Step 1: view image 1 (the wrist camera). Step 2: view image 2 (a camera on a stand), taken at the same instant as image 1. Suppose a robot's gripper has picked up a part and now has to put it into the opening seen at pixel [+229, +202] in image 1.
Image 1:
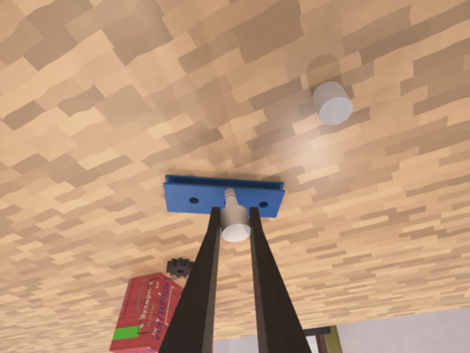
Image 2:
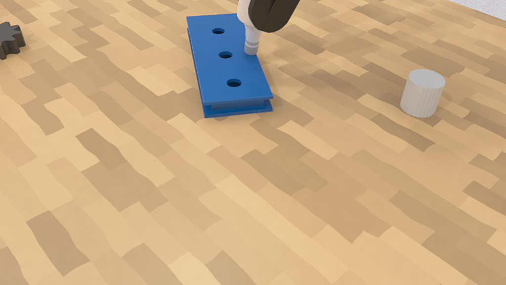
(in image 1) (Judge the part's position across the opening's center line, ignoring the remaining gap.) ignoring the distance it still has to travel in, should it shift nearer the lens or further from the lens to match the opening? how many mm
further from the lens, 12.3 mm

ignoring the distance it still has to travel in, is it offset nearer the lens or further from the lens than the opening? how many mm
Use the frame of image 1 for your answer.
nearer the lens, 12.3 mm

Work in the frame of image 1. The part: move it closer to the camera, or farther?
Farther

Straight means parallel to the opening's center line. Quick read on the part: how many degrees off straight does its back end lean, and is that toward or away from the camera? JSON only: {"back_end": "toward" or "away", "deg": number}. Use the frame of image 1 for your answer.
{"back_end": "toward", "deg": 3}

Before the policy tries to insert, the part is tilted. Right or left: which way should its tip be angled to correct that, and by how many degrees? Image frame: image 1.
Right, 8 degrees
